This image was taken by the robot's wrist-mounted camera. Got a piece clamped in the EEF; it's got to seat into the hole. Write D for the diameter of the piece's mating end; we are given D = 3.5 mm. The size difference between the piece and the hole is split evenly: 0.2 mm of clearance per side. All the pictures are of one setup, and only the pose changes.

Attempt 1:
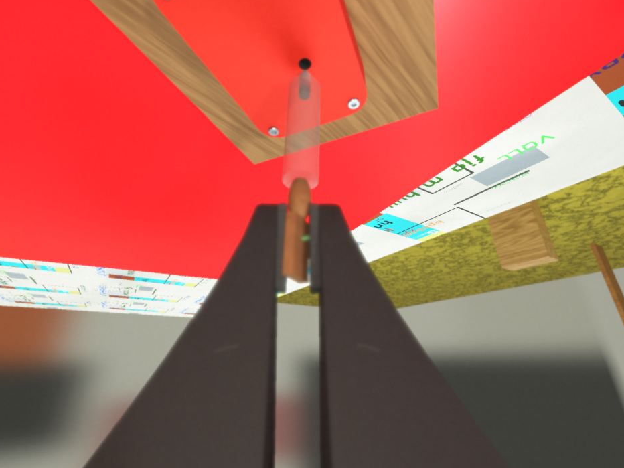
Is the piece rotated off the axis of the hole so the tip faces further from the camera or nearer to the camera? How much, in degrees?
0°

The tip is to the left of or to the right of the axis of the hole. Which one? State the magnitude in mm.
0 mm

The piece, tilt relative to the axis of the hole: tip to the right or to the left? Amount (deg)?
2° right

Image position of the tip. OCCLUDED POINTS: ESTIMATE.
(305, 72)

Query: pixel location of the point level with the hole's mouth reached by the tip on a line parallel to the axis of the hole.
(305, 68)

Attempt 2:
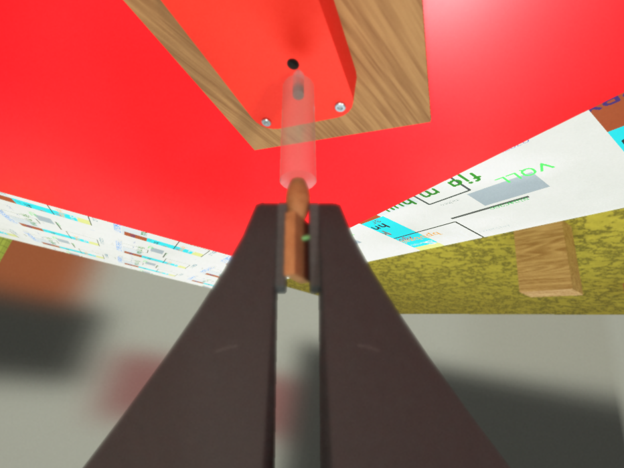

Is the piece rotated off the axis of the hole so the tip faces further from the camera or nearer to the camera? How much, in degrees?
5° further

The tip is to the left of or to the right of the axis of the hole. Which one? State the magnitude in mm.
2 mm right

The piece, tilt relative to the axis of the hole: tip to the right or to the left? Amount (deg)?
9° left

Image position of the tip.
(298, 71)

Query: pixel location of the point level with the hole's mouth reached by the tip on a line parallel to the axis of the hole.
(301, 58)

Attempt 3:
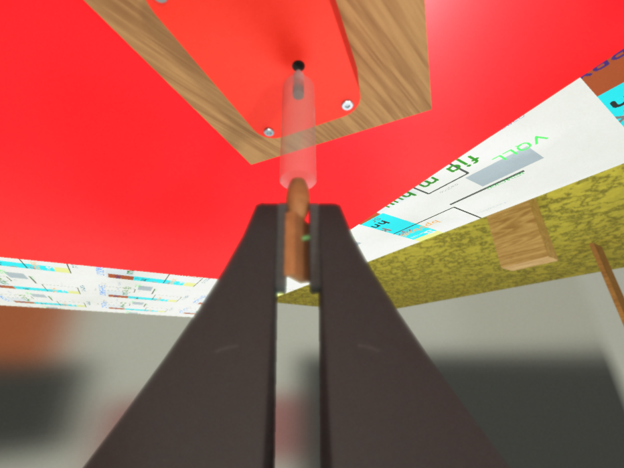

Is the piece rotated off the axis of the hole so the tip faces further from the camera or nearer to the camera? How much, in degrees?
0°

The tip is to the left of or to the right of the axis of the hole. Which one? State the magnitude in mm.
0 mm

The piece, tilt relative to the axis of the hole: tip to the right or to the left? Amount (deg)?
0°

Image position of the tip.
(298, 71)

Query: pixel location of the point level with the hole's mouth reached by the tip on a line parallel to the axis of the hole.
(298, 66)
